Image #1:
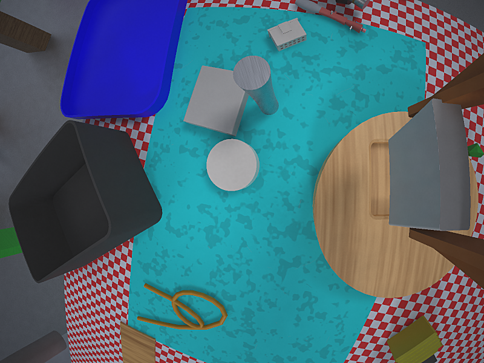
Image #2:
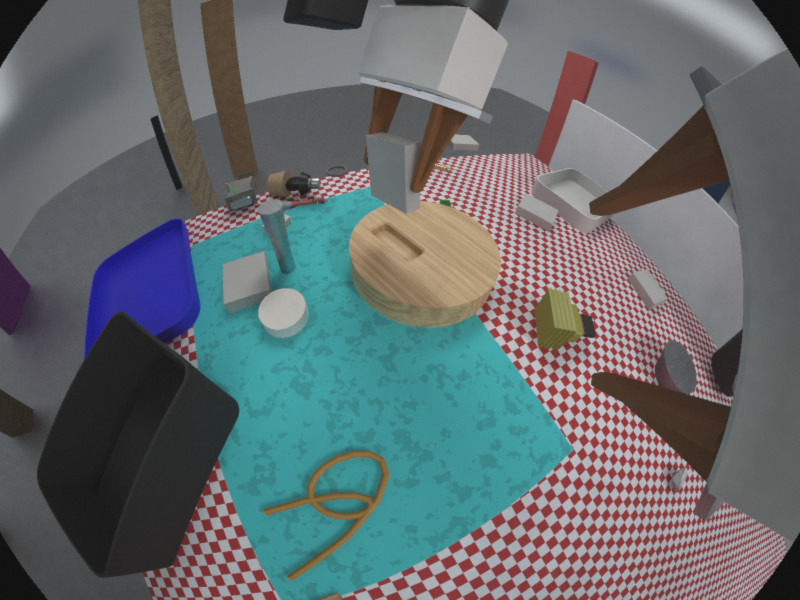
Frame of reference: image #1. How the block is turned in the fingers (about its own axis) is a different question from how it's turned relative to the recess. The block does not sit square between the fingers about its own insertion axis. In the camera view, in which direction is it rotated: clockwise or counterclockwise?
Clockwise
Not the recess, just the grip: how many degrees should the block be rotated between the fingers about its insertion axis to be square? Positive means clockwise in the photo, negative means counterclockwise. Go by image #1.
-3°
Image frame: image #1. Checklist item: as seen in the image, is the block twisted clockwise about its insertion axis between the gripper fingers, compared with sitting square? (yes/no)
Yes
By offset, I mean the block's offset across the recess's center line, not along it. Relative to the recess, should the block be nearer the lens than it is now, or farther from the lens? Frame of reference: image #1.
Farther
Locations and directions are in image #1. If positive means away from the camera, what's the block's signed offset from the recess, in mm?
-6 mm
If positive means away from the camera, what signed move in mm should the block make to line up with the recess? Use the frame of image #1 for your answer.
+6 mm
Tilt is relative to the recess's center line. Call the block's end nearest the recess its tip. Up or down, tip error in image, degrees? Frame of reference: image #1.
Down 9°
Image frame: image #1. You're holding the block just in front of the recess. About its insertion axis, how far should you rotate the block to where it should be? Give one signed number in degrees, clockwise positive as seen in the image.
-3°
